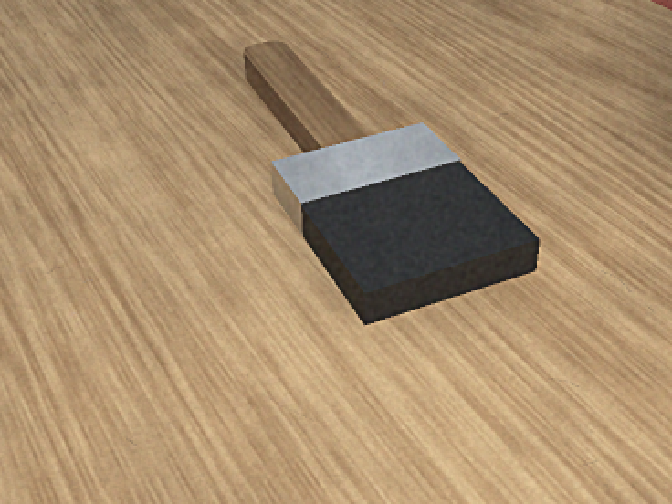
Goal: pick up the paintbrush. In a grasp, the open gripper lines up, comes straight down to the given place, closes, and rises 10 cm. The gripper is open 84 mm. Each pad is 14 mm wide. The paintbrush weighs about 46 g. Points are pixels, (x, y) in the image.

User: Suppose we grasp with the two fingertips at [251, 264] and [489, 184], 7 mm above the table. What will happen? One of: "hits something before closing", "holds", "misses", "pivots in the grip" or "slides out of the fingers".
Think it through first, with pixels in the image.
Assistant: Way in: clear.
The fingers overlap it by 5 mm from their tips.
Width at the pads: 58 mm
Once gripped, the pads press on it about 5° from head-on.
Weight: about 46 g
Center of mass: [360, 172], 28 mm horizontally from the middle of where it's gripped
The pads can hold that.
Answer: holds
